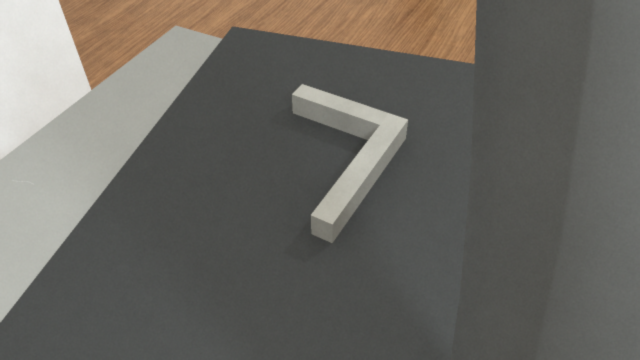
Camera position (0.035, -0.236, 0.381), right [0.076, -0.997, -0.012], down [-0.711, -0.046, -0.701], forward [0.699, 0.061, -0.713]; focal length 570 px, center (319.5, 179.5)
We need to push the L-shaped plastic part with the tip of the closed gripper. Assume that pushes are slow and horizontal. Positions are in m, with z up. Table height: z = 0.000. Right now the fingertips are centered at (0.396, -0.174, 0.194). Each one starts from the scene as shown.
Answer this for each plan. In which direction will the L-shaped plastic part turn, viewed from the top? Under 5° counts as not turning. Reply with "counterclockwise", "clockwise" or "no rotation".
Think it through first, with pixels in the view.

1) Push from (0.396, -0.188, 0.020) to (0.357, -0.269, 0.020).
Center of mass: (352, 147)
Path: (301, 173) to (393, 210)
Looking along the push, its line passes 0.061 m right of the center of mass.
Pushing on the right turns it counterclockwise.
Answer: counterclockwise

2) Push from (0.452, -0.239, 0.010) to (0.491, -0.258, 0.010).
Center of mass: (352, 147)
Path: (360, 142) to (379, 117)
Looking along the push, its line passes 0.002 m right of the center of mass.
That leaves almost no lever to turn it.
Answer: no rotation

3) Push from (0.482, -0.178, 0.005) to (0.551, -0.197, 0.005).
Center of mass: (352, 147)
Path: (300, 124) to (323, 84)
Looking along the push, its line passes 0.063 m left of the center of mass.
Pushing on the left turns it clockwise.
Answer: clockwise

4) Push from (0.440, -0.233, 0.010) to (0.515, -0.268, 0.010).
Center of mass: (352, 147)
Path: (352, 150) to (389, 103)
Looking along the push, its line passes 0.001 m right of the center of mass.
That leaves almost no lever to turn it.
Answer: no rotation

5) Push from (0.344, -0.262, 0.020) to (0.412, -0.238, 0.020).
Center of mass: (352, 147)
Path: (384, 221) to (357, 163)
Looking along the push, its line passes 0.005 m left of the center of mass.
Pushing on the left turns it clockwise.
Answer: clockwise

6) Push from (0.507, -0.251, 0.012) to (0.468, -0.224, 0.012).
Center of mass: (352, 147)
Path: (372, 106) to (345, 129)
Looking along the push, its line passes 0.022 m right of the center of mass.
Pushing on the right turns it counterclockwise.
Answer: counterclockwise
